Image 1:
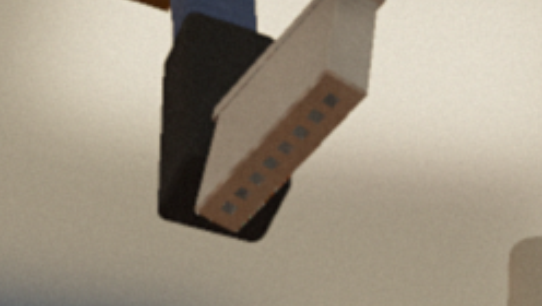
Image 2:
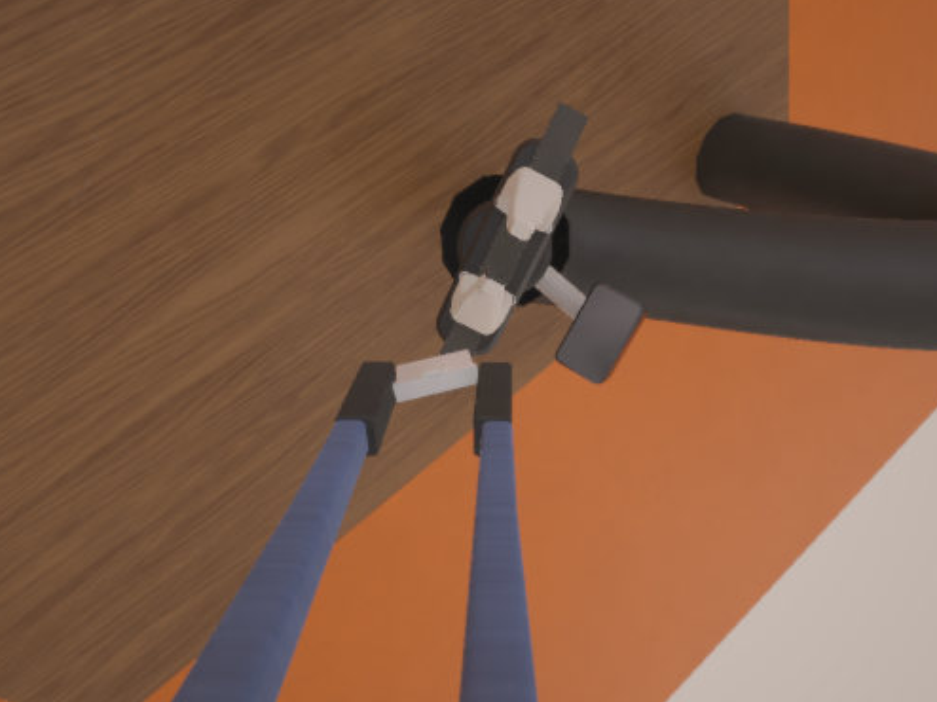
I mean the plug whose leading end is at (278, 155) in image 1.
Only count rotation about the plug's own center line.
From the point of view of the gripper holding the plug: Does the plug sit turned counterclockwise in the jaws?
Yes

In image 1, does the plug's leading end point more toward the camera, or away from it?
Toward
